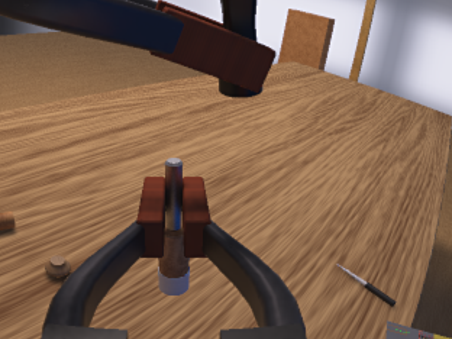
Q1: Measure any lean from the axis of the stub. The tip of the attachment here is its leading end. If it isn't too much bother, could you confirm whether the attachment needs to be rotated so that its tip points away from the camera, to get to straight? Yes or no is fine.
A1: No
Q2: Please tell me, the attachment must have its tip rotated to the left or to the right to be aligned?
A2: To the left.
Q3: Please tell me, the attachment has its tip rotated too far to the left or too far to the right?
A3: Too far to the right.
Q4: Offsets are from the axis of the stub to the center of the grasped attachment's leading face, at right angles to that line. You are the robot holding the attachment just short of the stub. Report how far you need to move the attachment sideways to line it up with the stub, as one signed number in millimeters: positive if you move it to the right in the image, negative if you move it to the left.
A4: -23.3 mm
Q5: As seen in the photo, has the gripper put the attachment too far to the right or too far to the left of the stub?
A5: It has put it too far to the right.
